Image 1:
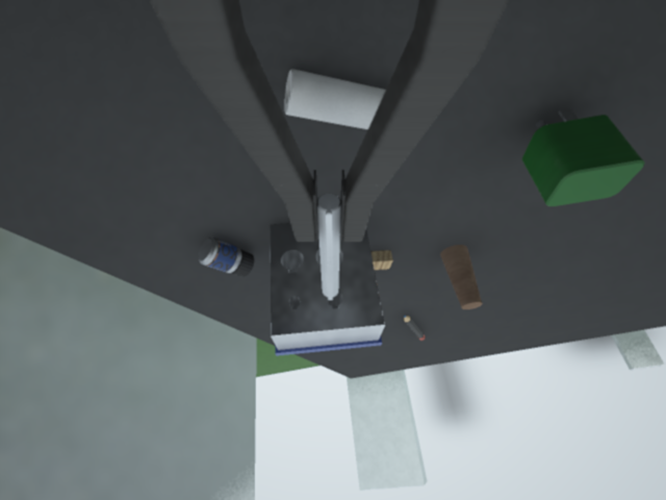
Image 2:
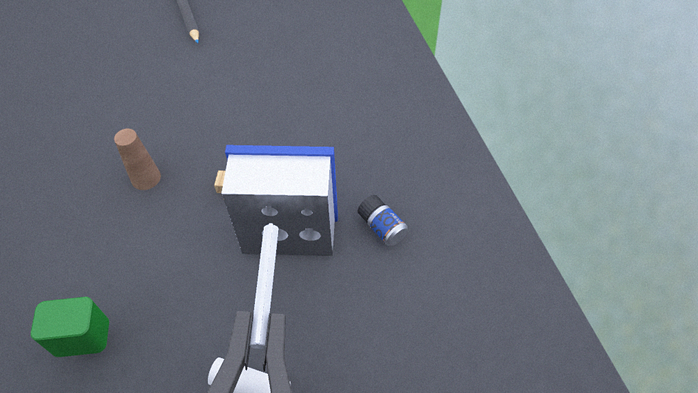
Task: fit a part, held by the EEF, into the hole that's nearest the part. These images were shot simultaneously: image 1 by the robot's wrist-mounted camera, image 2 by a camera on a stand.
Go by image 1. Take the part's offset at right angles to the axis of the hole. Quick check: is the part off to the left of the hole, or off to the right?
It's off to the left.
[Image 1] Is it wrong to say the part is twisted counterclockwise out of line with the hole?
Yes
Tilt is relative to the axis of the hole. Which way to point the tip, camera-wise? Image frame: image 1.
Away from the camera.
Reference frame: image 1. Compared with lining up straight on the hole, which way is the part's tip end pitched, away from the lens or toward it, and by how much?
Toward the lens, 2°
